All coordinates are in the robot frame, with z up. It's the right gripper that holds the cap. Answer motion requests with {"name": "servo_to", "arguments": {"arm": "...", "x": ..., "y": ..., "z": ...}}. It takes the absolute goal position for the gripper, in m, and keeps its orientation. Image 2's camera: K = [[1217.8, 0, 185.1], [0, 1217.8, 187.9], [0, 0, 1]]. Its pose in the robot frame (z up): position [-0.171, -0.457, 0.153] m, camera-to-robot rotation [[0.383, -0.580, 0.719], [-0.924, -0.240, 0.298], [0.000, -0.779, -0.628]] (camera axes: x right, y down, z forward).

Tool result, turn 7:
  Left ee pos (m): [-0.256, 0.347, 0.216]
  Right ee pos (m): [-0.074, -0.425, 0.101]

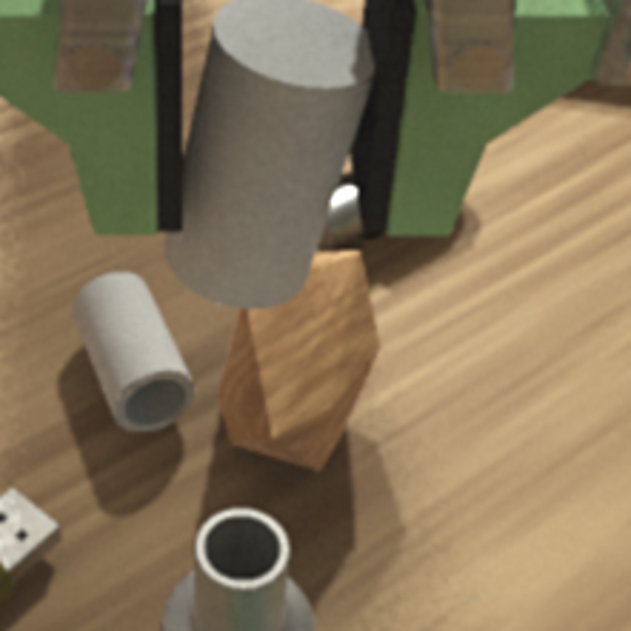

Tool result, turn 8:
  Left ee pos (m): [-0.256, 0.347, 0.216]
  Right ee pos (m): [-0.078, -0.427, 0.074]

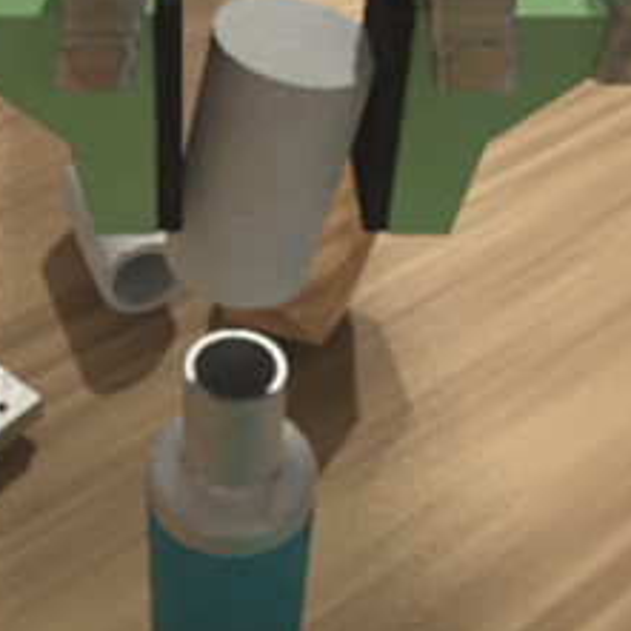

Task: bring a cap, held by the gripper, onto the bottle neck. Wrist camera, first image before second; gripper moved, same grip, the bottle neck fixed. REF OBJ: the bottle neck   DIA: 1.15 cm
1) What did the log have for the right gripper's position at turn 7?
[-0.074, -0.425, 0.101]
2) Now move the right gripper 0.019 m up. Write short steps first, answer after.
Now at [-0.078, -0.427, 0.074]
Move by [0.000, 0.000, 0.019]
x: -0.078 + 0.000 = -0.078
y: -0.427 + 0.000 = -0.427
z: 0.074 + 0.019 = 0.093
Final answer: {"name": "servo_to", "arguments": {"arm": "right", "x": -0.078, "y": -0.427, "z": 0.093}}
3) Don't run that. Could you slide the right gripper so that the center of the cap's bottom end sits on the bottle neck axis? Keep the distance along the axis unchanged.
{"name": "servo_to", "arguments": {"arm": "right", "x": -0.083, "y": -0.429, "z": 0.074}}
